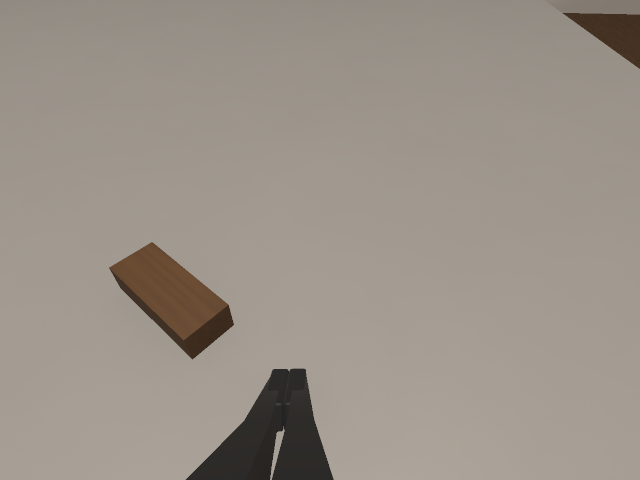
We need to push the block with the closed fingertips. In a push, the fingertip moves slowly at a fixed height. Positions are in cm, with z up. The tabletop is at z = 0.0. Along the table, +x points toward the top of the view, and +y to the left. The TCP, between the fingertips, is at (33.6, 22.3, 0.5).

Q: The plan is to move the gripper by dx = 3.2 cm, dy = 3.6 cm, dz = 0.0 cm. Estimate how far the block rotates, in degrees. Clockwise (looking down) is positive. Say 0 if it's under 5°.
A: -6

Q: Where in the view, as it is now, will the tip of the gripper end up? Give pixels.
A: (210, 309)

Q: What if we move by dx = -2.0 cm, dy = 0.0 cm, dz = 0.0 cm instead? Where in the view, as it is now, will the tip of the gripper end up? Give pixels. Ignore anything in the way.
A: (285, 437)

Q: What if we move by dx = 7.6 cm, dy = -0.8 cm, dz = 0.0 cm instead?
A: (313, 239)

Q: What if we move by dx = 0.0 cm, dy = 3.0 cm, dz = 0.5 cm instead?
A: (206, 373)
